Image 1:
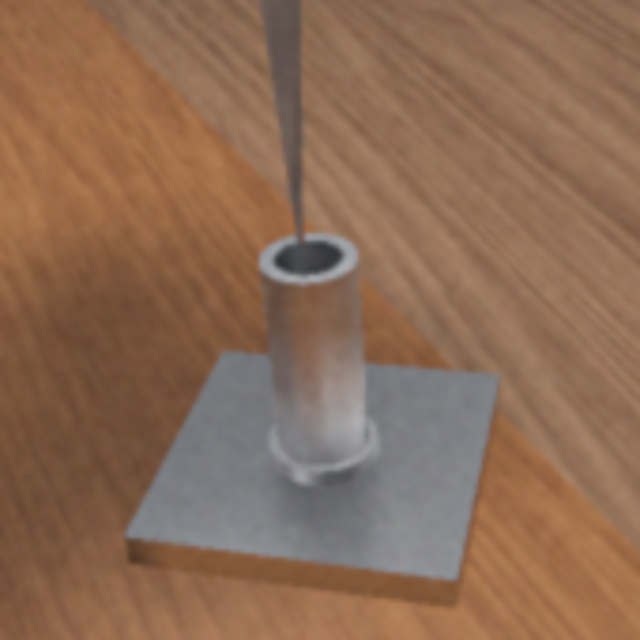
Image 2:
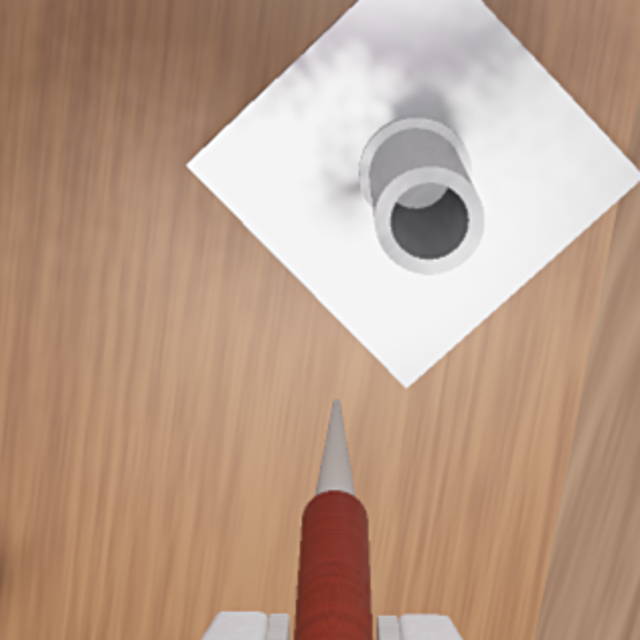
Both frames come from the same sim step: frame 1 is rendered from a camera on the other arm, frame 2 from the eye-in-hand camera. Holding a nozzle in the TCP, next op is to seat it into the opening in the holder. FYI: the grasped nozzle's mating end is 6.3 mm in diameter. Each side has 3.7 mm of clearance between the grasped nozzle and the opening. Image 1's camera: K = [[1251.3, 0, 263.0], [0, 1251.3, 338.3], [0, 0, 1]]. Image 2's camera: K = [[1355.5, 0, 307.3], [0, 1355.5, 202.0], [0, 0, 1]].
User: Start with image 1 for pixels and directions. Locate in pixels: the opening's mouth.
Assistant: (308, 257)
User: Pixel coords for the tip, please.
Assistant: (300, 240)
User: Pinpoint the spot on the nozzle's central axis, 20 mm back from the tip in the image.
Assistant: (291, 128)
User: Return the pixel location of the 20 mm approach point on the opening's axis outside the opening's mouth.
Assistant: (301, 163)
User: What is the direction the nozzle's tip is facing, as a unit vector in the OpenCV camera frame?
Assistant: [0.09, 0.83, 0.55]
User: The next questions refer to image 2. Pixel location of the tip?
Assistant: (336, 402)
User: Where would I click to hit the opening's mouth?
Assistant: (429, 221)
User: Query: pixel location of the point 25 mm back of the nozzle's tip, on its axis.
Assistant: (335, 463)
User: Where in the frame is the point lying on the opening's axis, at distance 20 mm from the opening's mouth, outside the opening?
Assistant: (437, 249)
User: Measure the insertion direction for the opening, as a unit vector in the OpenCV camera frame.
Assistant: [0.02, -0.21, 0.98]
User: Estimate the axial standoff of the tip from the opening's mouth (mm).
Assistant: 20.6
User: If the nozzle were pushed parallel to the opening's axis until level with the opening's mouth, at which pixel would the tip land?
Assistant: (336, 362)
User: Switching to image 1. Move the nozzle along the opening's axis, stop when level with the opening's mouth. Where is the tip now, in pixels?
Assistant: (309, 344)
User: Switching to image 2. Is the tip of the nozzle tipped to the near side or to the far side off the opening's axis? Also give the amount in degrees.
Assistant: 0°
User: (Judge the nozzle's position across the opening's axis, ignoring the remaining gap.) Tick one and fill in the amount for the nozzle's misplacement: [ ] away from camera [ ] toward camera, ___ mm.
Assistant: Away from camera, 23.5 mm
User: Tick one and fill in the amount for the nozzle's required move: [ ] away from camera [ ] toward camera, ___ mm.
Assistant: Toward camera, 23.5 mm
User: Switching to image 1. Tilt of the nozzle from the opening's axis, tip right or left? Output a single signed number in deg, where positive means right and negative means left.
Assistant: 0
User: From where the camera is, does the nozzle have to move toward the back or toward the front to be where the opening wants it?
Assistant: back
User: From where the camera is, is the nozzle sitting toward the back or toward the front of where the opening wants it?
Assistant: front
